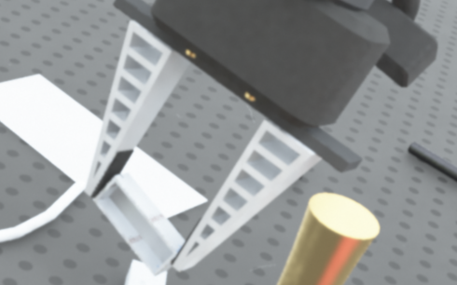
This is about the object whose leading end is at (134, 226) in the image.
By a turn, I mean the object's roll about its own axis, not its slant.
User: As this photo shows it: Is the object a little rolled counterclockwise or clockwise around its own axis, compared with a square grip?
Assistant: clockwise
